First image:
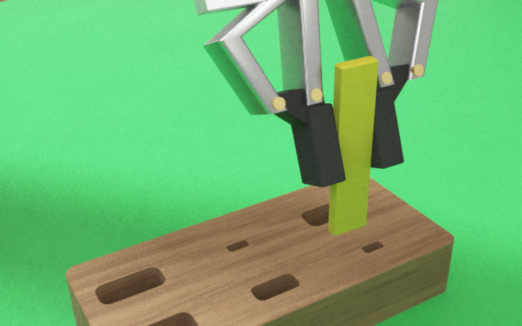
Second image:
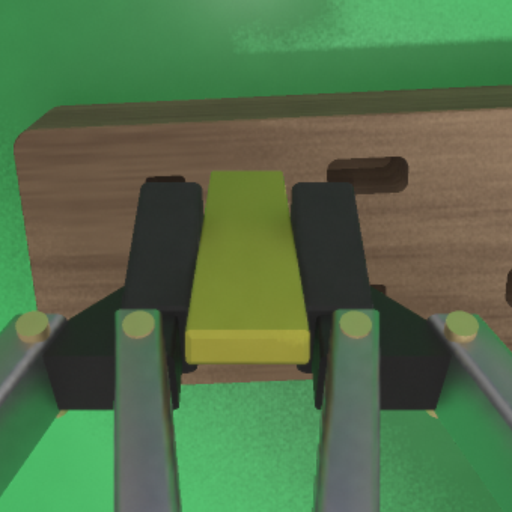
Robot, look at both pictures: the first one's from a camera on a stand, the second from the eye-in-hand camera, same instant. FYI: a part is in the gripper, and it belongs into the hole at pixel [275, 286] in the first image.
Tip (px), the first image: [347, 229]
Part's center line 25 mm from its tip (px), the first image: [350, 176]
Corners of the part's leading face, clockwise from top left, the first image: [330, 231], [359, 221], [364, 226], [334, 236]
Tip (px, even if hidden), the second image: [246, 180]
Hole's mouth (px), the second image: [367, 176]
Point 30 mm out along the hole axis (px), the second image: [389, 216]
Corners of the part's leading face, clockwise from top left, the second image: [214, 172], [279, 172], [279, 187], [214, 187]
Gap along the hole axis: 22 mm
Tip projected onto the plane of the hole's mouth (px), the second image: [246, 153]
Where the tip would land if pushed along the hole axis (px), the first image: [344, 271]

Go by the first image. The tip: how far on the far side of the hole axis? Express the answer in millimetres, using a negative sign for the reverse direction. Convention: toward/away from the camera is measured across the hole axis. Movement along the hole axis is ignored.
11

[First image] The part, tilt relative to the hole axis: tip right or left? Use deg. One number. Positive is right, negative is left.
0
